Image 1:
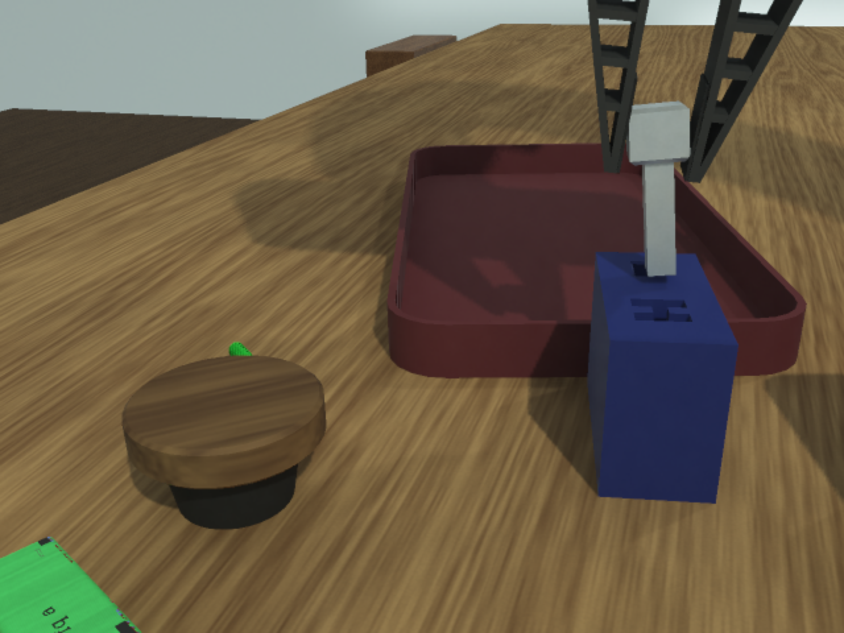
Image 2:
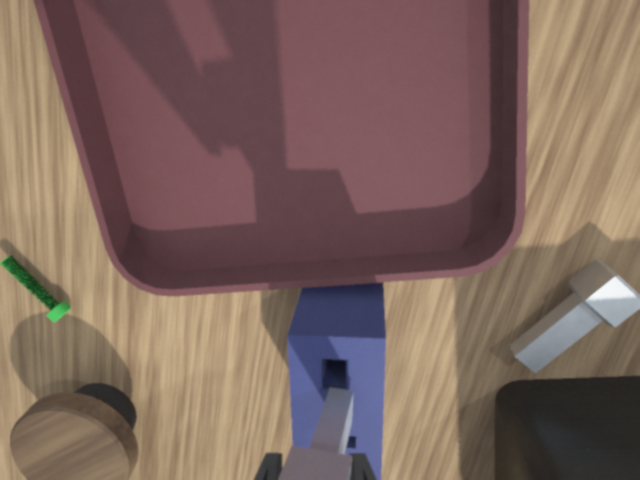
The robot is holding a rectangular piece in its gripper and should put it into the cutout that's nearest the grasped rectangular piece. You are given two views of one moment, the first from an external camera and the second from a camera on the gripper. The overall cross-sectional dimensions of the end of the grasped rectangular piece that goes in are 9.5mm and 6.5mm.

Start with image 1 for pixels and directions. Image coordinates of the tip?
[660, 271]
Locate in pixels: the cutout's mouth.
[647, 268]
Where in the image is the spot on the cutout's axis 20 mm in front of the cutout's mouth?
[654, 192]
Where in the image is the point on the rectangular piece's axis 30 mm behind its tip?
[657, 147]
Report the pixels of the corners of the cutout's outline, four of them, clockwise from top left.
[632, 261], [658, 262], [663, 276], [636, 275]
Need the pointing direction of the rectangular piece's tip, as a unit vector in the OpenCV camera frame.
[0.11, 0.95, 0.29]
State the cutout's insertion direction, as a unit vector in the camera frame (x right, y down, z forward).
[0.02, 0.91, 0.41]
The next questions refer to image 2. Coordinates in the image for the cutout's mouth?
[334, 375]
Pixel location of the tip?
[341, 404]
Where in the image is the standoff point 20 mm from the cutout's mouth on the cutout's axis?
[327, 427]
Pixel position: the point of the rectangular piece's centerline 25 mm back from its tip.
[323, 466]
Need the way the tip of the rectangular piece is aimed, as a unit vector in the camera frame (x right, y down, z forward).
[0.20, -0.24, 0.95]
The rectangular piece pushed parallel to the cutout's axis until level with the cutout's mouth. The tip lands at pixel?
[341, 398]
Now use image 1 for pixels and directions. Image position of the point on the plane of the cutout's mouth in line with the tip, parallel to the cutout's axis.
[659, 279]
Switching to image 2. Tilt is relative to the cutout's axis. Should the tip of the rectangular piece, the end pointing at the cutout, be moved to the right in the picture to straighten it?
No
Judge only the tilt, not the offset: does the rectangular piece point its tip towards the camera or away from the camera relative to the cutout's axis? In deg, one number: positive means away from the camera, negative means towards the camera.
5
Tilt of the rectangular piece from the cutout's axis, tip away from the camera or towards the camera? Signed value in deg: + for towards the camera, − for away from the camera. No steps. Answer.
-5
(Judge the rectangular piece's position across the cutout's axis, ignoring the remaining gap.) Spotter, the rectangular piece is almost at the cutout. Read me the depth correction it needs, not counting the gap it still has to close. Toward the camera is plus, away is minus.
+7 mm
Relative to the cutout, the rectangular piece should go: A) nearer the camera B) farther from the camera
A
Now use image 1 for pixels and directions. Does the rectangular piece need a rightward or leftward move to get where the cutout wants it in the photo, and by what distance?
Leftward, 3 mm
